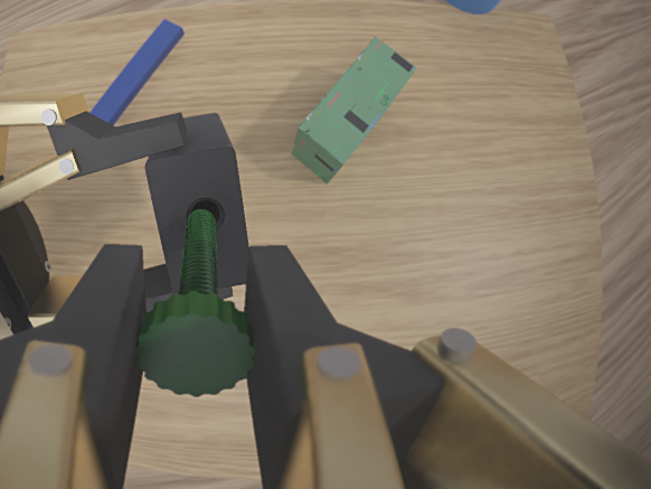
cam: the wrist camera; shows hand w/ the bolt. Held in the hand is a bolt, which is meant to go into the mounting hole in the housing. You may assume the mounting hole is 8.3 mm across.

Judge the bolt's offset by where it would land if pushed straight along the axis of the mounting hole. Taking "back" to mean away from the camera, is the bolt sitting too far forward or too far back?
too far back
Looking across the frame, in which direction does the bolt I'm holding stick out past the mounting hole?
To the left.
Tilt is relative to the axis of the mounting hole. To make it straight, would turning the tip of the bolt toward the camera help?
No
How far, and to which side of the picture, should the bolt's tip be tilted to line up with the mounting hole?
1.7° to the left
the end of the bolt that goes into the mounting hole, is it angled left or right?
right
